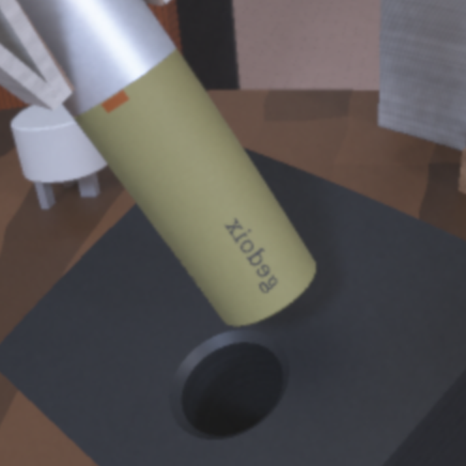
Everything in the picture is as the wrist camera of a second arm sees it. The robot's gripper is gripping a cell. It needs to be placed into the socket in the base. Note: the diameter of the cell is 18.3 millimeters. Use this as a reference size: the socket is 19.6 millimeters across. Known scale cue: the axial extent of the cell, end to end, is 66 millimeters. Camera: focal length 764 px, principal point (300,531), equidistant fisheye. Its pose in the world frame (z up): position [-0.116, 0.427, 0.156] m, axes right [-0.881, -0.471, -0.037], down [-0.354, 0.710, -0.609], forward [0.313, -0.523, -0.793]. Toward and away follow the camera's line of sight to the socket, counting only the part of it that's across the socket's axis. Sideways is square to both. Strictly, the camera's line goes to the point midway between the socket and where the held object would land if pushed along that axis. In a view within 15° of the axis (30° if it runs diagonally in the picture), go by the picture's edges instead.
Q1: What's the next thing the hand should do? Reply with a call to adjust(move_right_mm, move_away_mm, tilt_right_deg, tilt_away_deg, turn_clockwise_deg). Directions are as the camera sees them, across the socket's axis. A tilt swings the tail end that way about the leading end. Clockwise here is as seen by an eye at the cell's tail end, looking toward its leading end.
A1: adjust(-14.4, -3.3, 3, -21, 0)
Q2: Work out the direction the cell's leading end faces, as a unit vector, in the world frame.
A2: [-0.43, -0.15, -0.89]
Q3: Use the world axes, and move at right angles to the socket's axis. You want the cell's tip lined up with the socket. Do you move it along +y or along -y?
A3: +y
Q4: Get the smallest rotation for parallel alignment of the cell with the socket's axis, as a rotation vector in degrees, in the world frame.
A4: [-10, -17, 8]
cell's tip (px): (269,291)
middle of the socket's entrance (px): (227,382)
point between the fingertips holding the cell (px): (104,42)
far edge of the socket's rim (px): (207,347)
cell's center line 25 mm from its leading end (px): (187,172)
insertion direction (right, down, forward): [0.30, 0.36, 0.88]
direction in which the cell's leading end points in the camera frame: [0.48, 0.59, 0.65]
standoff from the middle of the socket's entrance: 11 mm
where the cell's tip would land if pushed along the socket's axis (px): (289,327)
